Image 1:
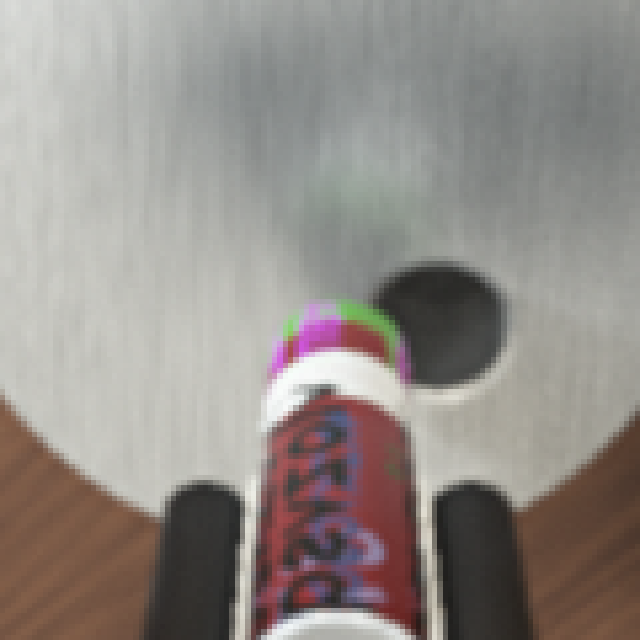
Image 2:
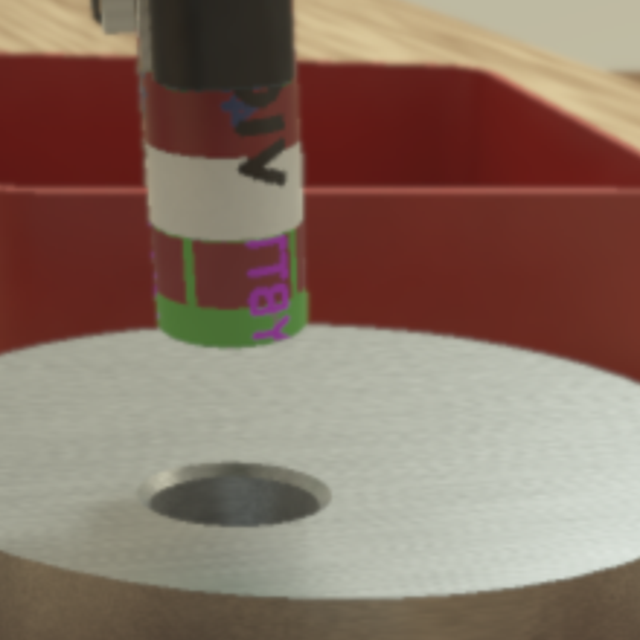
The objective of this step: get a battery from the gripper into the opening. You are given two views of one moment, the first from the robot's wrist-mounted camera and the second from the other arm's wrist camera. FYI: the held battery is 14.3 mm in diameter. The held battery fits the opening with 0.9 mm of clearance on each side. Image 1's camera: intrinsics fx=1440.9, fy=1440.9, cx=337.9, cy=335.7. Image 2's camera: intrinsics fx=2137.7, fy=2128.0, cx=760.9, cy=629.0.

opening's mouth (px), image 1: (438, 332)
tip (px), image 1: (338, 359)
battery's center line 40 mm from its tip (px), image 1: (338, 604)
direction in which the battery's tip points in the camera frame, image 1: [0.00, -0.48, 0.88]
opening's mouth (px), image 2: (235, 493)
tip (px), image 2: (233, 325)
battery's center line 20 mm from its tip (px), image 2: (221, 124)
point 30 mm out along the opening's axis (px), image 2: (235, 184)
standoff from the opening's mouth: 13.7 mm
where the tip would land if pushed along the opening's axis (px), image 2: (233, 456)
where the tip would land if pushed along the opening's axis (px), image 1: (346, 308)
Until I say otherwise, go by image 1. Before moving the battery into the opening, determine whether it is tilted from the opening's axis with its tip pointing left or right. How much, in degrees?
left, 4°
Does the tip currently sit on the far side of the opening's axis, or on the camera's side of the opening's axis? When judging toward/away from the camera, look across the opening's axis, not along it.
camera's side
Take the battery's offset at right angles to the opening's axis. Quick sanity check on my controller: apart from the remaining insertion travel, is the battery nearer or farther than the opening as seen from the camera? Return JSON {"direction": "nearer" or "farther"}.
{"direction": "nearer"}
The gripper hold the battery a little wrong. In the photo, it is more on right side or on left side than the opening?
Left side
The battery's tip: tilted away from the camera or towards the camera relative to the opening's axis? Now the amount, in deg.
towards, 4°
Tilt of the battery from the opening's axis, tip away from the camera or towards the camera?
towards
